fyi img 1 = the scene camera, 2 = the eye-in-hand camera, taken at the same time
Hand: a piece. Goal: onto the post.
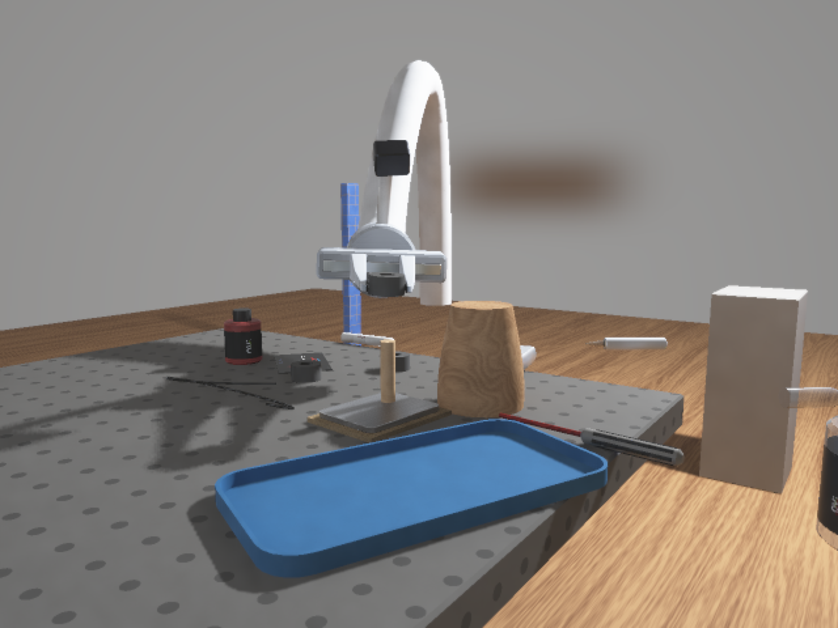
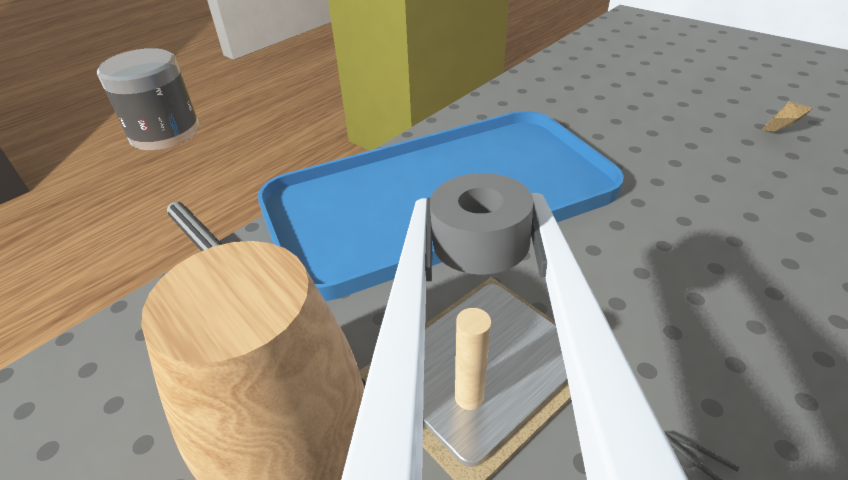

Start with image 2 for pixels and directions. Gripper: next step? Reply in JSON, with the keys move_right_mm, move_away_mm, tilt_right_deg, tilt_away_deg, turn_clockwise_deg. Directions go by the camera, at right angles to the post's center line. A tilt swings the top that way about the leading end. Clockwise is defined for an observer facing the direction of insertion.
{"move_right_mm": -0.9, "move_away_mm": 0.7, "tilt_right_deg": 3, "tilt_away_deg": -2, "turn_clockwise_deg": 0}
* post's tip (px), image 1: (387, 341)
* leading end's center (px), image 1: (386, 293)
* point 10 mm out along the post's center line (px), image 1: (387, 328)
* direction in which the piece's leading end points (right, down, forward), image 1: [-0.05, 0.98, 0.20]
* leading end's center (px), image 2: (481, 242)
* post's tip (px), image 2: (473, 320)
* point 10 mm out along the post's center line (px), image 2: (474, 302)
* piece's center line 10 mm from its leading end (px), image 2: (480, 215)
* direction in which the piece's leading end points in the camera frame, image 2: [0.09, 0.76, 0.64]
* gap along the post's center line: 38 mm
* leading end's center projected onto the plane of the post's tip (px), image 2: (476, 322)
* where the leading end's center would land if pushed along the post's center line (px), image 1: (386, 340)

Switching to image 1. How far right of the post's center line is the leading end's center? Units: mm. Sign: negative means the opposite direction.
-1
